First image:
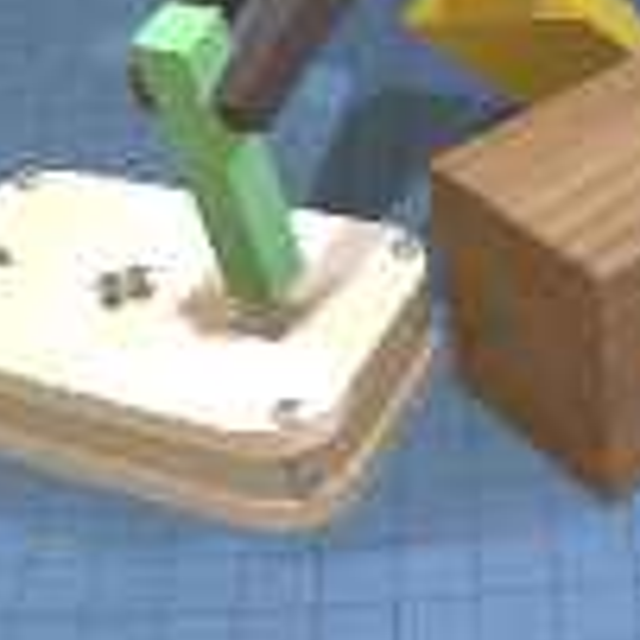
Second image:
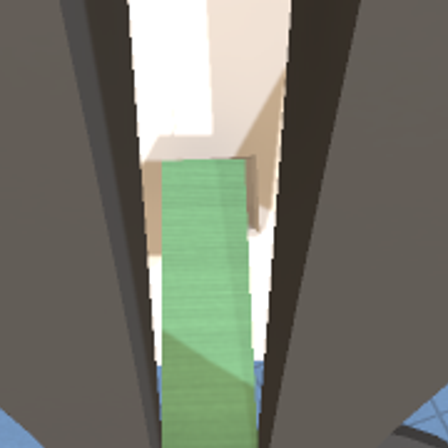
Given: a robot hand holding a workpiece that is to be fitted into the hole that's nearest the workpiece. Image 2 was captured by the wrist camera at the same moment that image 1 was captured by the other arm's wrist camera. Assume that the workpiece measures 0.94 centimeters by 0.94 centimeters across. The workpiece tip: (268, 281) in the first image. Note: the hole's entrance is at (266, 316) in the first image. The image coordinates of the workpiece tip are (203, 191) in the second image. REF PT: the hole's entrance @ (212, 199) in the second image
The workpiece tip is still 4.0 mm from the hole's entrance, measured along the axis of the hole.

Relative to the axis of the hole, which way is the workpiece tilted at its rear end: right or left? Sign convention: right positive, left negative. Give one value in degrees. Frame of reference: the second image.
1
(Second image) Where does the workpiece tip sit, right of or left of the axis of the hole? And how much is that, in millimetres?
Left, 1.2 mm
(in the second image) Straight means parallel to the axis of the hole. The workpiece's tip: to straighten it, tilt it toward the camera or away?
Away, by 11°.
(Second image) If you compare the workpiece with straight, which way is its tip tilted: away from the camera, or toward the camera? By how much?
Toward the camera, 11 degrees
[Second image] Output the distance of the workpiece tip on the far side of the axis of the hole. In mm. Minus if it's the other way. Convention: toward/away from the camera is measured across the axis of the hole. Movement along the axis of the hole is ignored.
-3.7
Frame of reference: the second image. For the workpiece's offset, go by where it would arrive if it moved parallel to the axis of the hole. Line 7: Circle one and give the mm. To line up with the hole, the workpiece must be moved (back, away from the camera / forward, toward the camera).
Back, away from the camera, 3.7 mm
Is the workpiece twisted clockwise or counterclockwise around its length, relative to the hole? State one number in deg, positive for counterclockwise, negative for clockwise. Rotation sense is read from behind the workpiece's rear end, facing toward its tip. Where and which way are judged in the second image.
-4
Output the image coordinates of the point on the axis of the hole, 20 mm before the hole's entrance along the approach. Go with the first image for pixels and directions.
(244, 215)
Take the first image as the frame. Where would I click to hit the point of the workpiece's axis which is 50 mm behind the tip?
(182, 45)
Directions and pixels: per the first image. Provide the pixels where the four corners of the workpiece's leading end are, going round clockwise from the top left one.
(258, 254), (307, 267), (278, 309), (229, 296)
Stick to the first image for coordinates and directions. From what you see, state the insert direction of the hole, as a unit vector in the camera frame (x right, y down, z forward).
[0.18, 0.87, 0.47]
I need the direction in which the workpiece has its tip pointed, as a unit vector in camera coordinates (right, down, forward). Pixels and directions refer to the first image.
[0.26, 0.76, 0.60]
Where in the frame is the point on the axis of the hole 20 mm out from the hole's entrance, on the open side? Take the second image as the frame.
(213, 304)
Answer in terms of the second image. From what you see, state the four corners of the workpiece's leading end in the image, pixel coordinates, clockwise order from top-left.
(161, 160), (244, 159), (242, 220), (163, 221)
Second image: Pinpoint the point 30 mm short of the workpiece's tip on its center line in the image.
(207, 399)
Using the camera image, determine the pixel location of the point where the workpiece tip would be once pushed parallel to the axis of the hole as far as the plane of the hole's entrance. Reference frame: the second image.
(203, 171)
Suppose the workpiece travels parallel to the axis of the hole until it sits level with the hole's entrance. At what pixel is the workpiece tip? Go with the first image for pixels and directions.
(272, 301)
